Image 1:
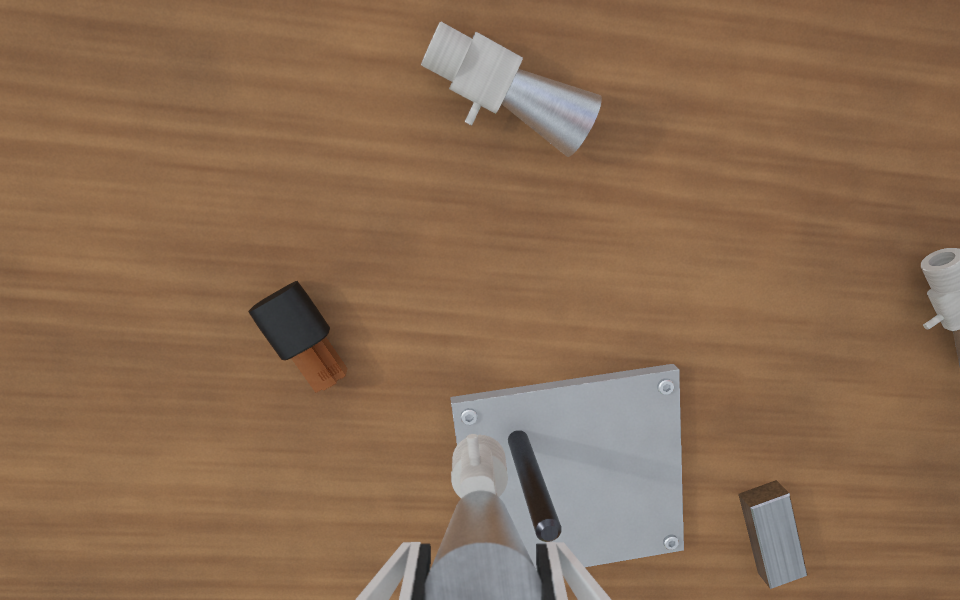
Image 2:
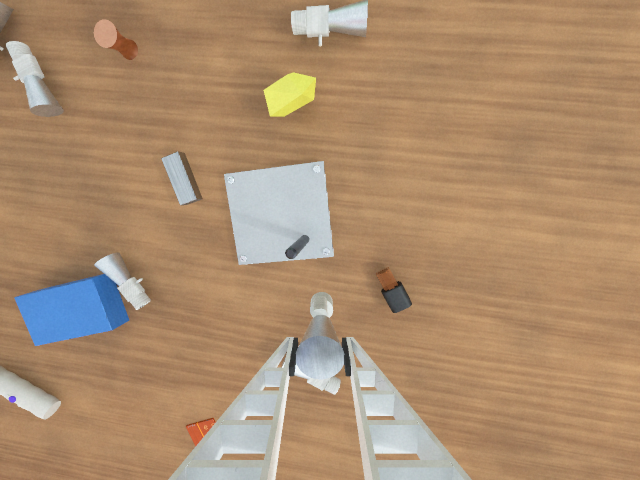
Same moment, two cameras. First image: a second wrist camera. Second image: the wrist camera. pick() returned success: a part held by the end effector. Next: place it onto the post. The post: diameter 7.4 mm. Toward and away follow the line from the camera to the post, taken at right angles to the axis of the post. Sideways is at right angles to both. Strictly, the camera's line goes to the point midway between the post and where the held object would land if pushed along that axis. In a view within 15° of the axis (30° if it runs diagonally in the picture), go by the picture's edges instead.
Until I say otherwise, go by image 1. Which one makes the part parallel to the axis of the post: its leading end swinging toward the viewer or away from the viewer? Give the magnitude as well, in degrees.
4° toward
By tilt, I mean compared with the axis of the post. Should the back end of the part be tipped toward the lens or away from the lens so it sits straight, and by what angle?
Away from the lens, 4°
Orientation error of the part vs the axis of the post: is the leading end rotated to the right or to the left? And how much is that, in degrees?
4° right
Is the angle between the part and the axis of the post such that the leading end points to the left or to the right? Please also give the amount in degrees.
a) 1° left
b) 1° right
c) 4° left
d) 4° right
d
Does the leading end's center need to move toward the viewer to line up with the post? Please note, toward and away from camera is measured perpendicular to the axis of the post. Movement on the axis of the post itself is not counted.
no
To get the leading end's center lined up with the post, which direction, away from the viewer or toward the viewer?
away
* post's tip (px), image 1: (549, 533)
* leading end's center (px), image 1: (479, 458)
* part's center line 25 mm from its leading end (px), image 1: (480, 512)
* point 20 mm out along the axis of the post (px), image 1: (566, 583)
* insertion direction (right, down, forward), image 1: [-0.11, -0.28, 0.95]
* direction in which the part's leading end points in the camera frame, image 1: [-0.02, -0.23, 0.97]
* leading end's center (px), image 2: (321, 301)
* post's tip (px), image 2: (290, 253)
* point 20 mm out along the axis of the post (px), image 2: (282, 261)
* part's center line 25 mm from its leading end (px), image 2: (321, 323)
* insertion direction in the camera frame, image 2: [0.11, -0.17, 0.98]
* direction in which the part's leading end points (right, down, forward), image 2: [0.02, -0.22, 0.97]
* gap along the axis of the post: 6 mm
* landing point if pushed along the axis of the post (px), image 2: (322, 297)
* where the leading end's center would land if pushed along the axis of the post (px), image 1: (476, 446)
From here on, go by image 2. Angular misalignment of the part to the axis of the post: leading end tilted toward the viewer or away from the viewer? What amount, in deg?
1° toward
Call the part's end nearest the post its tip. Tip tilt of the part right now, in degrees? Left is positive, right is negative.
+6°
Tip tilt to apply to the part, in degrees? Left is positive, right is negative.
-6°
